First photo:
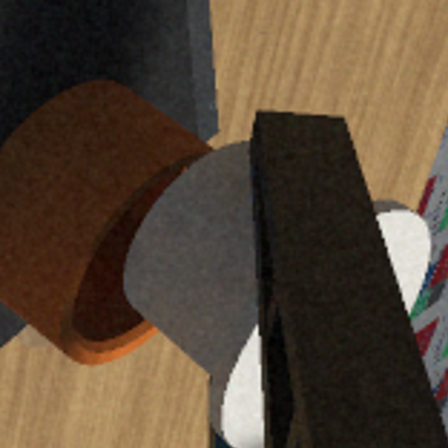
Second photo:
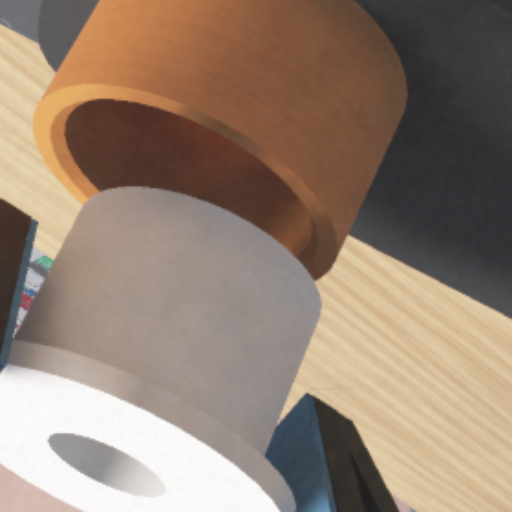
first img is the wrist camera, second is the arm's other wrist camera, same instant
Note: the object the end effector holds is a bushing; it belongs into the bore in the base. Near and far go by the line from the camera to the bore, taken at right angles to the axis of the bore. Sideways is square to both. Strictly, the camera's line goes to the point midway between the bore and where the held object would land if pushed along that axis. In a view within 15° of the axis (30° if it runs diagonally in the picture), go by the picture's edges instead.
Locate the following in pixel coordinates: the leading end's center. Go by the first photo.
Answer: (201, 228)

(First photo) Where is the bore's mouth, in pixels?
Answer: (152, 260)

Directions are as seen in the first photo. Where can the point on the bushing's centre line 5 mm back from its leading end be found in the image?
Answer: (233, 255)

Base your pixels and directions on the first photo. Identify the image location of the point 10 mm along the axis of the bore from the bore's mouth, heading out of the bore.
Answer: (220, 312)

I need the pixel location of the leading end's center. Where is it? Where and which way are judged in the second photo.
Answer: (197, 268)

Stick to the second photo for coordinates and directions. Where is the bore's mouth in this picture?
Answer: (180, 194)

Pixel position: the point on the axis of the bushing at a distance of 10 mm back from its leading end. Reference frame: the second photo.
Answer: (151, 368)

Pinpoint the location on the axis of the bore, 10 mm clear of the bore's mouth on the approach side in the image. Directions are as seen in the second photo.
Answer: (128, 294)

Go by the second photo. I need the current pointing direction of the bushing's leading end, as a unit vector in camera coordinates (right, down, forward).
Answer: [0.39, -0.81, 0.44]

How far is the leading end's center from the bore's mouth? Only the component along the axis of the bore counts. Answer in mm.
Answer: 3.3 mm

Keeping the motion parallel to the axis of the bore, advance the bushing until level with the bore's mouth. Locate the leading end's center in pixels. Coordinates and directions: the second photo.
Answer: (213, 236)

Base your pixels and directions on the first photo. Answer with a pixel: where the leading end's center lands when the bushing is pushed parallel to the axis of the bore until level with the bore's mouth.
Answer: (179, 212)

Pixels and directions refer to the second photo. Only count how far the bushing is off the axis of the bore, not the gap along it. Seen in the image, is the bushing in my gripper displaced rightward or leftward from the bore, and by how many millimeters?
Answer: Rightward, 4.0 mm

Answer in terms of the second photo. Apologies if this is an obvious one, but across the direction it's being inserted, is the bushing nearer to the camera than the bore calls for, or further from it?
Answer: further

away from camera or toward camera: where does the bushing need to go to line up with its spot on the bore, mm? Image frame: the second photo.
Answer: toward camera, 4.6 mm

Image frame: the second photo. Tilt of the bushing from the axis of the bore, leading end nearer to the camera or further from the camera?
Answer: Further

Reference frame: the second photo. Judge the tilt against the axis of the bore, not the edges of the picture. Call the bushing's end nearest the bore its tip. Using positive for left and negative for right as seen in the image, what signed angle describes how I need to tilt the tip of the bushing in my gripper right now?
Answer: -2°

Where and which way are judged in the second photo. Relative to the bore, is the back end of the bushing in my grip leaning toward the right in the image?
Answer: Yes
